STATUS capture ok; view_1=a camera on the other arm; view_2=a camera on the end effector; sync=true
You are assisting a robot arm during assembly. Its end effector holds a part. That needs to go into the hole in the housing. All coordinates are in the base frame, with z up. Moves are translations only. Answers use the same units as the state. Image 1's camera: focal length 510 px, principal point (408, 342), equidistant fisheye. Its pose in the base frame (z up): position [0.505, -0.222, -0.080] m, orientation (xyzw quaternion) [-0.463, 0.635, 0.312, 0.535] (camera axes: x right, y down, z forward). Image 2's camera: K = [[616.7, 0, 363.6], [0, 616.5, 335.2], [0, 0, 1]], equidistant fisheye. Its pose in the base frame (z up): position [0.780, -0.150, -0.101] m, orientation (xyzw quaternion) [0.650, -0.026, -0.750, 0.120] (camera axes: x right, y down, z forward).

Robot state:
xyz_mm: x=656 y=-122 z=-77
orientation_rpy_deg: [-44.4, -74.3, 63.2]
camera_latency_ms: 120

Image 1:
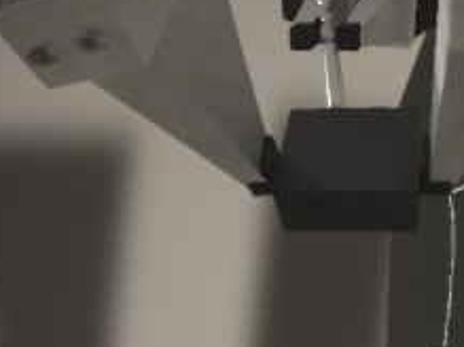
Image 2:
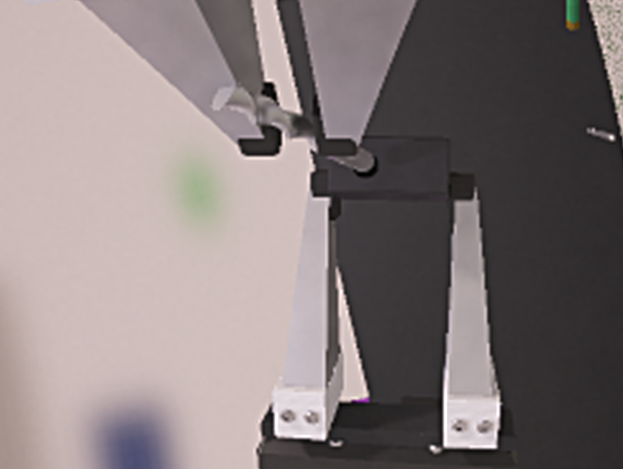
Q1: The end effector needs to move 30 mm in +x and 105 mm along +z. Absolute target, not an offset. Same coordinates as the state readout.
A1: x=686 y=-122 z=28
